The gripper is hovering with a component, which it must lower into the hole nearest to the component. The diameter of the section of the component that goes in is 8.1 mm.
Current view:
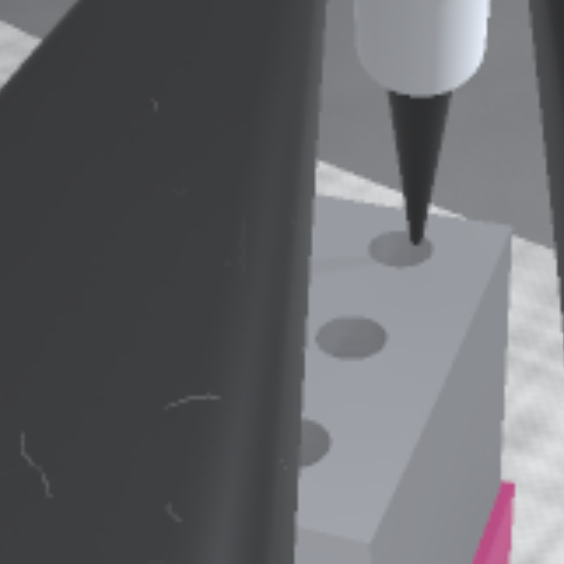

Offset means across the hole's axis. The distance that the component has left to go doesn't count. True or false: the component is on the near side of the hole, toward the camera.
True

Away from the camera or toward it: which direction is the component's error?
Toward the camera.

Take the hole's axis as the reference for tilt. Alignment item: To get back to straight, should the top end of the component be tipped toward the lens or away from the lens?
The top end should be tipped 30° away from the lens.

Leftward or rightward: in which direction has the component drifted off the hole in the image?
Rightward
